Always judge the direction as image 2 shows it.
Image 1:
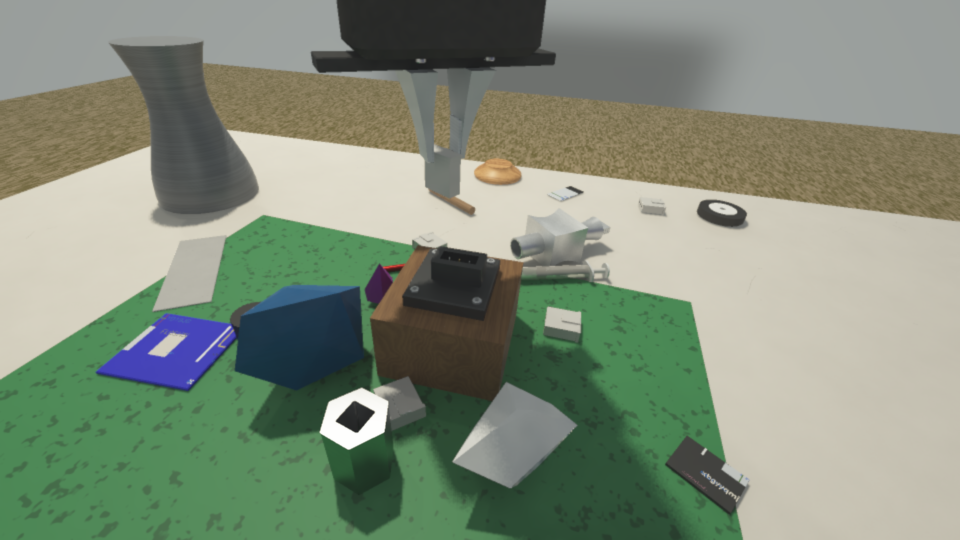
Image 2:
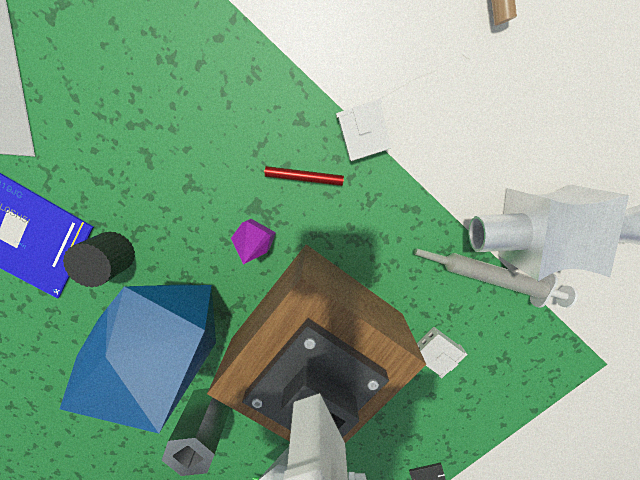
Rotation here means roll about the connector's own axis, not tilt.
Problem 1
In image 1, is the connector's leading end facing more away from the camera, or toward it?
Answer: away
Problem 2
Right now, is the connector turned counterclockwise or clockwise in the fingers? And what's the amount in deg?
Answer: counterclockwise, 22 degrees
